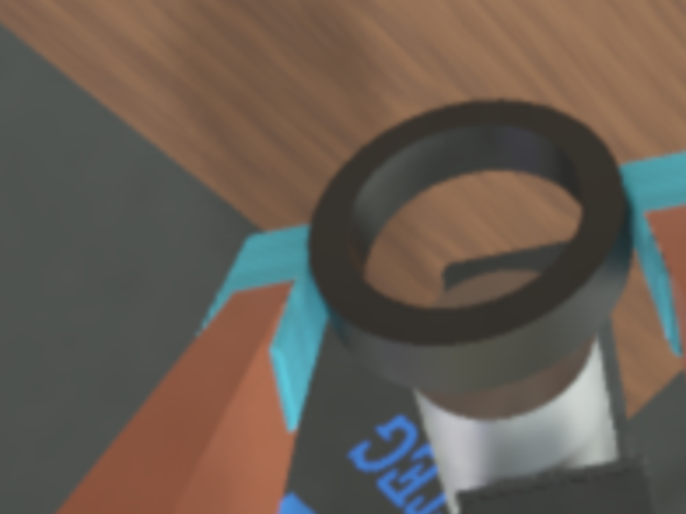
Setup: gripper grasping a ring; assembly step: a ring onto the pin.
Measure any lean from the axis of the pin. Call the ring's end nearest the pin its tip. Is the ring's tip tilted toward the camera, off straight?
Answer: No.
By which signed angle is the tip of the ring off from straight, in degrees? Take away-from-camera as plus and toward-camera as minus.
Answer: +4.9°
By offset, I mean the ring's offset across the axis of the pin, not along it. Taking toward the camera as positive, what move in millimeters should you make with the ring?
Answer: 2.3 mm
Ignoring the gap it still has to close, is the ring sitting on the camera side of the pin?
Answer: No
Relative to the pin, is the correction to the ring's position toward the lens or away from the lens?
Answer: Toward the lens
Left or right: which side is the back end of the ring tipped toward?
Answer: Left
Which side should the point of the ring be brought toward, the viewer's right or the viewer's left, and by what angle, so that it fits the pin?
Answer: The viewer's left, 2.2°
